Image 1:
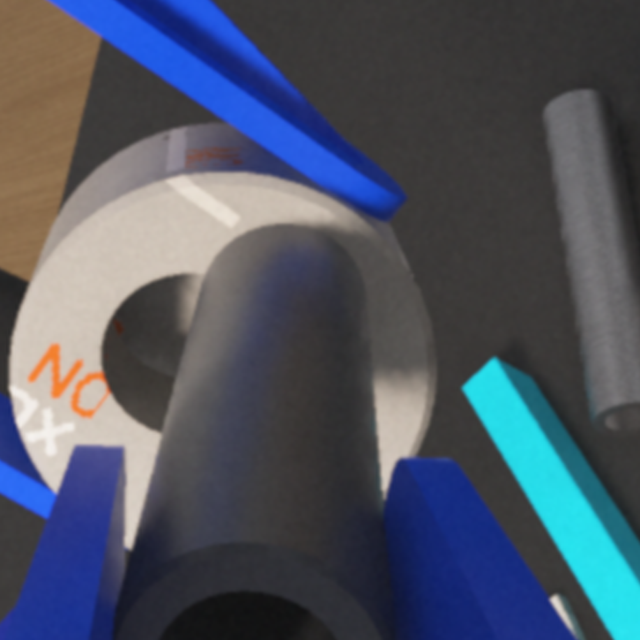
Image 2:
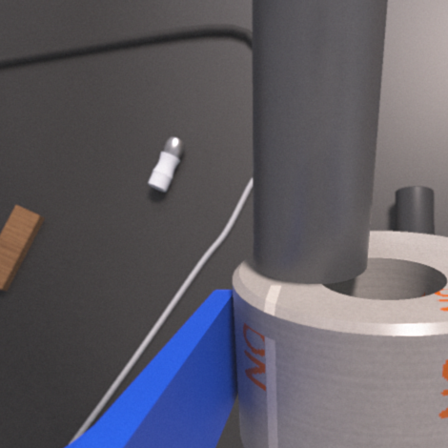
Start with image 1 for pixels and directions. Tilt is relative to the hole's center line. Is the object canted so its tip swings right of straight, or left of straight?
Right
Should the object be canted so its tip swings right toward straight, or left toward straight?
Left
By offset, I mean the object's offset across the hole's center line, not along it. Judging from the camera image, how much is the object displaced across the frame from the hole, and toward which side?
13.3 mm toward the right
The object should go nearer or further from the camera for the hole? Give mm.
Further, 7.2 mm.
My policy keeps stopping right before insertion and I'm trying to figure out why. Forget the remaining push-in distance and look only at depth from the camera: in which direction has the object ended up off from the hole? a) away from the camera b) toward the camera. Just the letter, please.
b
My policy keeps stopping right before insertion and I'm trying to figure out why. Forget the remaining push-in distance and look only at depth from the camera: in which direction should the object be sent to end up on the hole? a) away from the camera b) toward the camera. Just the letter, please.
a
